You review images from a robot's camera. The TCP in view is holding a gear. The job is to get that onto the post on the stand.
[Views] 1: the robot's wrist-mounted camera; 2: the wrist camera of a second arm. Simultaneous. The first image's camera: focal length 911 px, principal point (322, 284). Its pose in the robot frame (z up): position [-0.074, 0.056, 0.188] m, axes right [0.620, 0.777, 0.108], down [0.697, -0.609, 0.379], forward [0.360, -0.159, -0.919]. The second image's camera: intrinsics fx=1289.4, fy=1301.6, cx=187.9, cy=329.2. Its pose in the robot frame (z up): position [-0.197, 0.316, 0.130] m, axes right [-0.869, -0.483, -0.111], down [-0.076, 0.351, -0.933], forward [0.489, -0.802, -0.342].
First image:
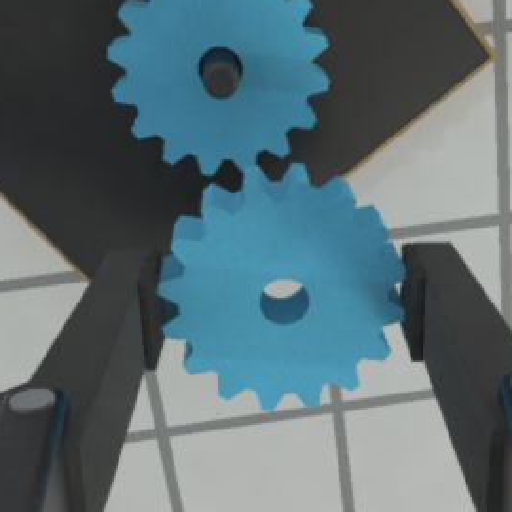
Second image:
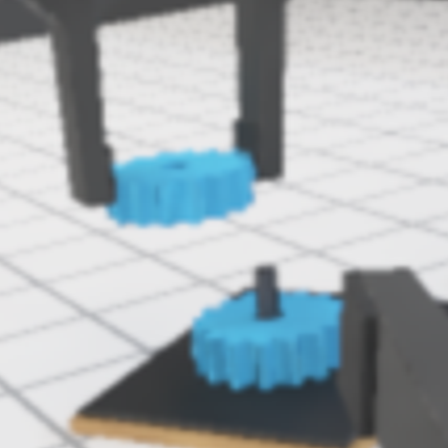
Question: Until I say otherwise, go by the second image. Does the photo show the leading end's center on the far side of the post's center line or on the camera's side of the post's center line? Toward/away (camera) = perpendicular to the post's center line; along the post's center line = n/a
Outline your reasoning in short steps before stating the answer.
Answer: Leading end at (180, 207), post at (264, 266)
Gap along the axis ≈ 10.5 mm
Pushed straight on, it lands at (184, 245)
Its miss has a component of 29.2 px away from the camera
Scale that way ≈ 1.12 px/mm
Offset = 29.2 / 1.12 = 26.1 mm
So: Far side
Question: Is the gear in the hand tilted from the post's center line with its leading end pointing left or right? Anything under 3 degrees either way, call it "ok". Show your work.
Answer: Leading end at (180, 207)
10 mm back along its center line: (176, 171)
If it were straight, that would be at (176, 171)
The difference has a component of 0.6 px right
At about 3.74 px/mm, that's 0.6 / 3.74 = 0.2 mm
Its back end leans asin(0.2 / 10) = 1° that way, so its leading end points left
So: ok
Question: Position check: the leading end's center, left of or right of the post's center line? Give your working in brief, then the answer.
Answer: Leading end at (180, 207), post at (264, 266)
Gap along the axis ≈ 10.5 mm
Pushed straight on, it lands at (184, 245)
Its miss has a component of 77.2 px left
Scale that way ≈ 3.8 px/mm
Offset = 77.2 / 3.8 = 20.3 mm
So: Left
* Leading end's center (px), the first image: (280, 276)
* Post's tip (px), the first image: (220, 81)
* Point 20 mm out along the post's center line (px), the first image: (221, 104)
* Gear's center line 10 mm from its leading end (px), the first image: (284, 298)
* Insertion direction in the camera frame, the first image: [-0.11, -0.38, 0.92]
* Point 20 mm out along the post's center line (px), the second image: (257, 189)
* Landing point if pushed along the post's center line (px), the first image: (277, 254)
